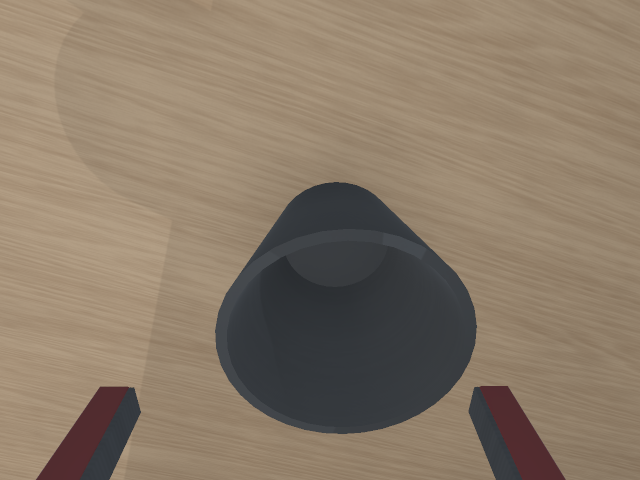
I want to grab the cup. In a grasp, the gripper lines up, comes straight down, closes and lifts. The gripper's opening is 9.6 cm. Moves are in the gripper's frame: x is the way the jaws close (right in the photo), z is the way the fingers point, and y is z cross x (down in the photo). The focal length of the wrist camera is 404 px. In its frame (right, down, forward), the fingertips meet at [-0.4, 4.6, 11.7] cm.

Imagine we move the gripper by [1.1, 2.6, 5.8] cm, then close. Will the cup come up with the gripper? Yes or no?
No

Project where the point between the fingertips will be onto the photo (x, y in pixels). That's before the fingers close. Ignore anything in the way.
[334, 338]

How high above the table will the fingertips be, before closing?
2.9 cm
